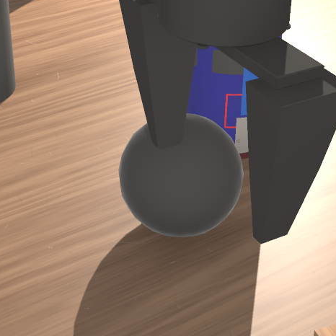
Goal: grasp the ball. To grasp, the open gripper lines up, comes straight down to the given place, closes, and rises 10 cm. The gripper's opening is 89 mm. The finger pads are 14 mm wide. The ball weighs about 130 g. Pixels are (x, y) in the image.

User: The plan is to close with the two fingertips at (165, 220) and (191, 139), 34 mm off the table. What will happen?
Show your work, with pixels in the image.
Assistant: Way in: clear.
The fingers overlap it by 40 mm from their tips.
Width at the pads: 73 mm
Once gripped, the pads press on it head-on.
Weight: about 130 g
Center of mass: (181, 174), 1 mm horizontally from the middle of where it's gripped
The pads can hold that.
Answer: It's held firmly, and lifts cleanly.
